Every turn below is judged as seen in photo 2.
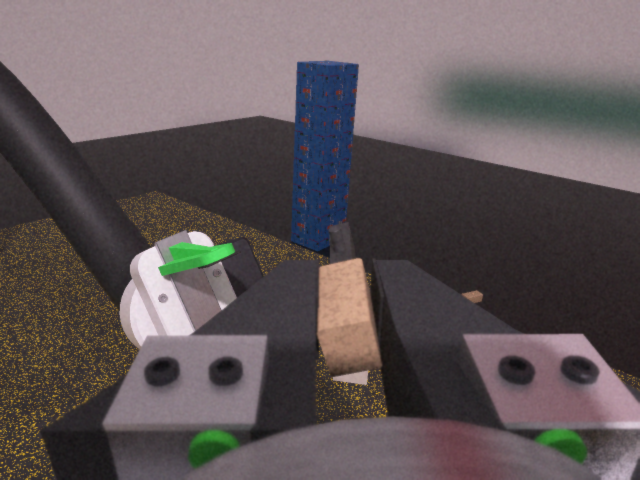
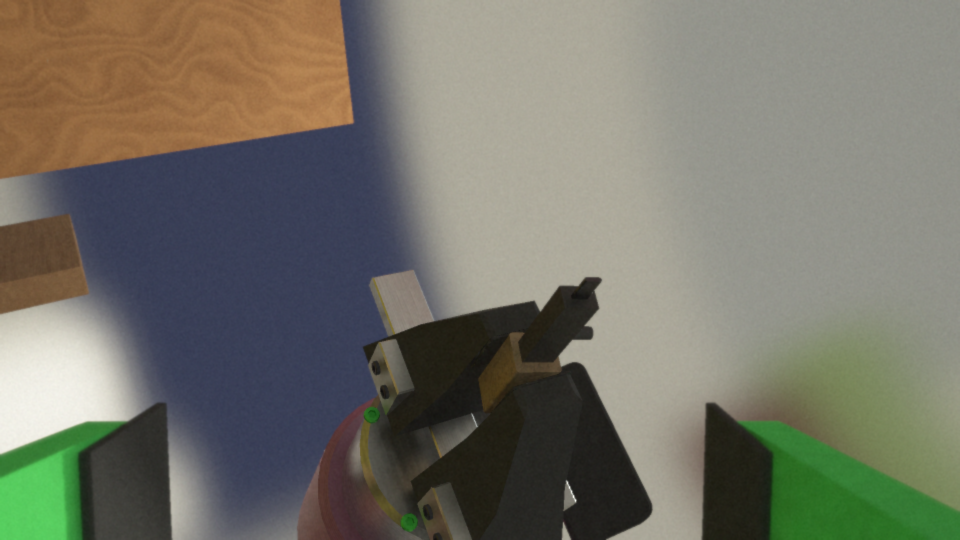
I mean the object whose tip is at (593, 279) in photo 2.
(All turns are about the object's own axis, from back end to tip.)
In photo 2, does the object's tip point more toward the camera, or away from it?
Toward
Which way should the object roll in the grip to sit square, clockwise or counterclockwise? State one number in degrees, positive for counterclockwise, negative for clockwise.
14.6
